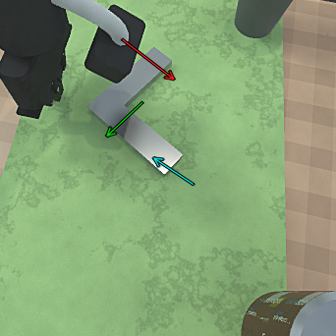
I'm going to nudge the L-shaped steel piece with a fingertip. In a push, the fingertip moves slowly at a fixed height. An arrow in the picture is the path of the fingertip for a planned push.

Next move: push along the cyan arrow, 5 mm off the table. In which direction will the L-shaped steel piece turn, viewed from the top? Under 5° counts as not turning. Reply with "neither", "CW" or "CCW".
CW

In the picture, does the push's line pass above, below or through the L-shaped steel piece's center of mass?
Below it

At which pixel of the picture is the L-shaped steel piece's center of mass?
(136, 108)

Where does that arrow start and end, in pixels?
From (193, 184) to (154, 158)
